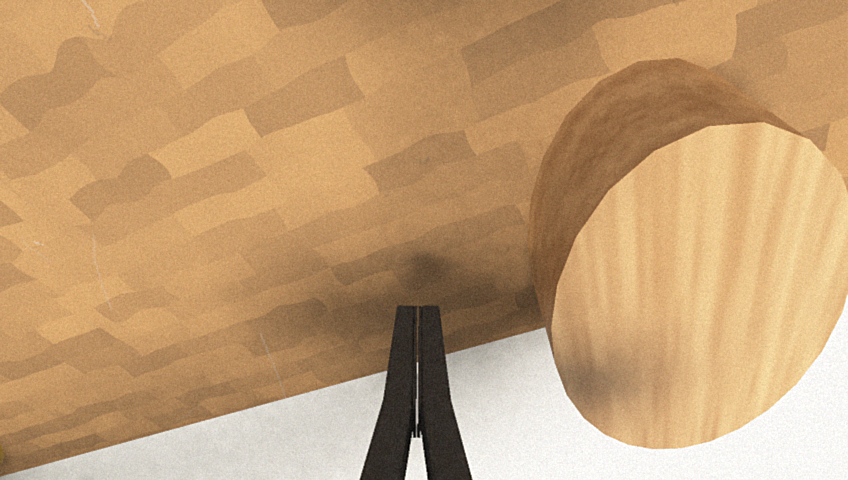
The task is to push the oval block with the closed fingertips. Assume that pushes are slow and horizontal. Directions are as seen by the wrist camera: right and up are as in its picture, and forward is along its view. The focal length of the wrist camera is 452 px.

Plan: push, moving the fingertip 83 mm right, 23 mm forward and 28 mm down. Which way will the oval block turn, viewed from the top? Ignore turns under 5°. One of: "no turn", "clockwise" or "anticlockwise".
anticlockwise
